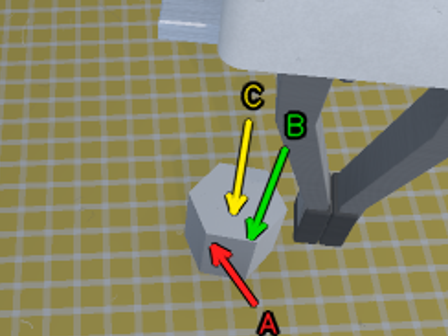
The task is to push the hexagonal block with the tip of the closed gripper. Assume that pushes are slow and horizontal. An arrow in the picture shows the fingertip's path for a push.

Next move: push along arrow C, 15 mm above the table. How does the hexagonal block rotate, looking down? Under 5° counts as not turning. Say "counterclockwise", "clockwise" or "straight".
straight
